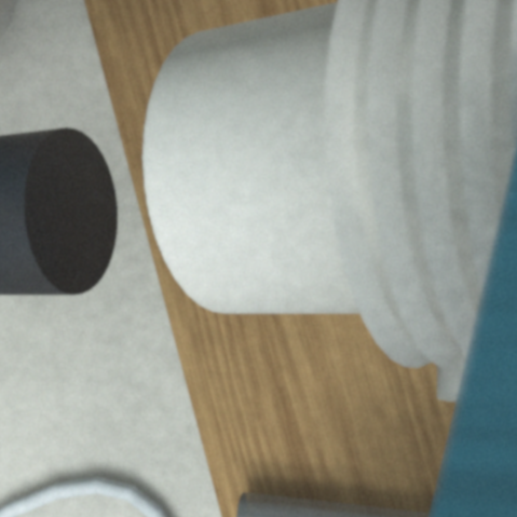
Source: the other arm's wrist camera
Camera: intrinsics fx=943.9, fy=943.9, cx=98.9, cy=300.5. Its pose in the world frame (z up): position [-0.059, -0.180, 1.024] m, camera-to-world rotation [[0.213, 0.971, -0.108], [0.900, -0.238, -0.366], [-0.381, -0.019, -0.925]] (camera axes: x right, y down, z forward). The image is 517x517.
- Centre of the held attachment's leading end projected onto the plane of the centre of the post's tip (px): (81, 185)
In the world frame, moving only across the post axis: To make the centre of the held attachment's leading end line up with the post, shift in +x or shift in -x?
+x
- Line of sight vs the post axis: 56°
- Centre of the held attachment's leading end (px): (222, 174)
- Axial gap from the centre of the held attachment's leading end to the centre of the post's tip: 0.0197 m
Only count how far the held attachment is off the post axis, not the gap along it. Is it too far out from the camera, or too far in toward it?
Too far out from the camera, 2.1 mm.
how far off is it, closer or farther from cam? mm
farther, 2.1 mm
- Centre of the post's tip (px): (74, 211)
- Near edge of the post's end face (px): (24, 216)
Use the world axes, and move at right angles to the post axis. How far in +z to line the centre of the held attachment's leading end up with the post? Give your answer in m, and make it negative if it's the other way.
0.0016
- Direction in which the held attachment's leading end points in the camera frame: [-0.79, 0.01, 0.62]
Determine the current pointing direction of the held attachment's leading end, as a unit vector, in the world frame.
[-0.23, -0.94, -0.27]
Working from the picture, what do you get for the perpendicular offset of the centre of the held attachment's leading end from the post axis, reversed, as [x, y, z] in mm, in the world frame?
[3.4, -1.1, 1.6]
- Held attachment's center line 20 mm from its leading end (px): (388, 156)
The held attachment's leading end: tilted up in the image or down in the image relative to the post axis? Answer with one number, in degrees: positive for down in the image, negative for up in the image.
1
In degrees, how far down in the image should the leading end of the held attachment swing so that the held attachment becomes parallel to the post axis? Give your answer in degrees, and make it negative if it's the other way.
-1
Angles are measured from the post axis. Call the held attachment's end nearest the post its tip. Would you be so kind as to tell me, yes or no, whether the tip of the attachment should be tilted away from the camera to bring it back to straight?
No
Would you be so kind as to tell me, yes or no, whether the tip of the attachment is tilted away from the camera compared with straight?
Yes
